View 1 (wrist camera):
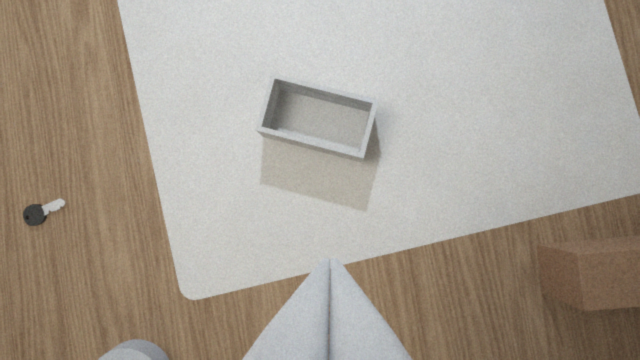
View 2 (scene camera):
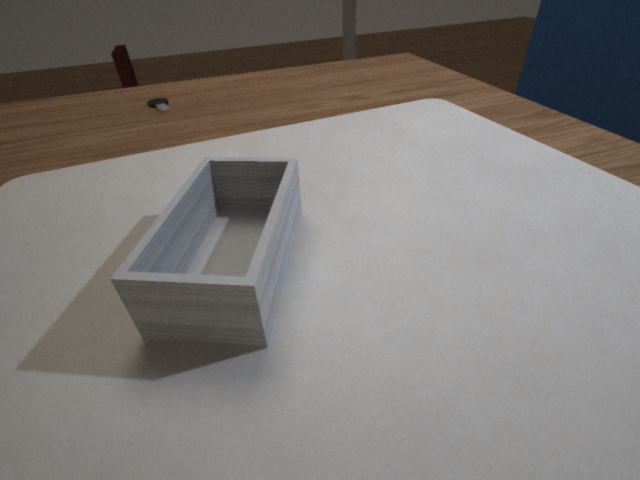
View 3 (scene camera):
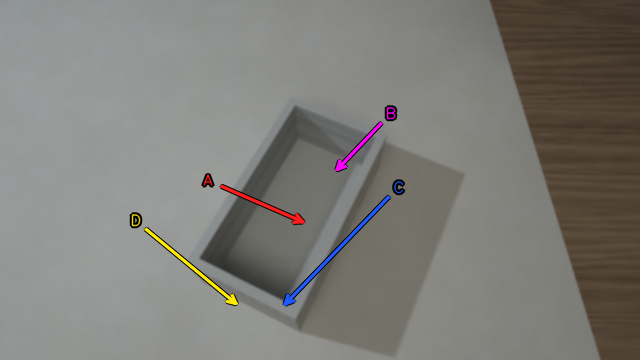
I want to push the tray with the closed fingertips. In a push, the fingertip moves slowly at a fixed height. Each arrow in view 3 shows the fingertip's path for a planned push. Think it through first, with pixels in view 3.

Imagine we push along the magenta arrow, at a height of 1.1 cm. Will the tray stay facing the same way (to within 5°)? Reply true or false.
Center of mass: (295, 211)
Path: (380, 123) to (337, 169)
The line of the push goes through the center of mass.
That leaves almost no lever to turn it.
Answer: true
